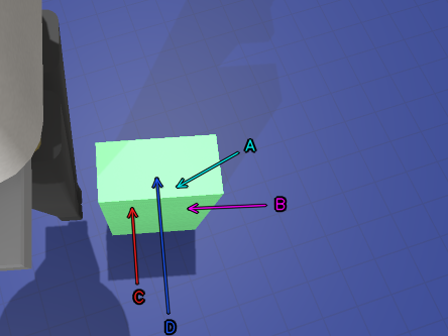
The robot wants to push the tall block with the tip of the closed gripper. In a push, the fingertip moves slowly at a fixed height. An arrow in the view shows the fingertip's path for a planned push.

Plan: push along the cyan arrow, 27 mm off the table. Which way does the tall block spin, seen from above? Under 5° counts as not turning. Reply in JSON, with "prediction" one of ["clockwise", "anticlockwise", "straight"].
{"prediction": "straight"}
